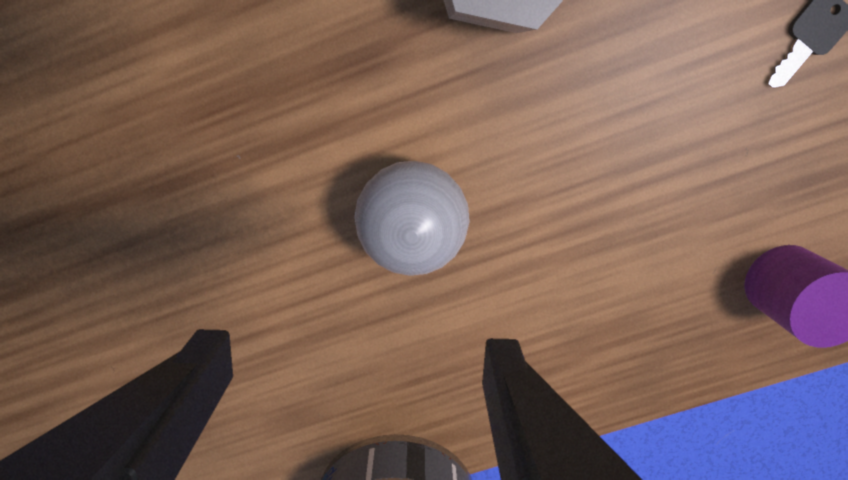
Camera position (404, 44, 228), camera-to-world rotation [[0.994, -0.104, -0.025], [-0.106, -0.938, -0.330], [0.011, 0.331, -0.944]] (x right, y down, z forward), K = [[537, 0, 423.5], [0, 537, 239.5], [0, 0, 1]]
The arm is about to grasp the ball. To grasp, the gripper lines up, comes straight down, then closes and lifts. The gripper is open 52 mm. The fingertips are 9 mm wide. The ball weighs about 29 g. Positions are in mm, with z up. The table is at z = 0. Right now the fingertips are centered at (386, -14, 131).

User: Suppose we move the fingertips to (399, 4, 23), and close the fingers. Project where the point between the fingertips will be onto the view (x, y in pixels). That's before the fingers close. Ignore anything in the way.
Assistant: (414, 164)

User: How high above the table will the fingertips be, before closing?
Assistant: 23 mm

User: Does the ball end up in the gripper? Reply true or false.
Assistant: false

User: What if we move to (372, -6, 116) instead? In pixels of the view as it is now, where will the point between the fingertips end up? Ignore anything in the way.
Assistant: (298, 299)

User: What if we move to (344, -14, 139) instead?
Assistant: (143, 401)

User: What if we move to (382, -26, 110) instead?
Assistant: (358, 357)

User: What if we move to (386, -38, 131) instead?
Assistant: (374, 453)

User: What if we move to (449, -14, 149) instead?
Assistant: (711, 379)

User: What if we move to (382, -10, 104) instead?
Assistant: (351, 289)

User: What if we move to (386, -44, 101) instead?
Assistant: (385, 394)
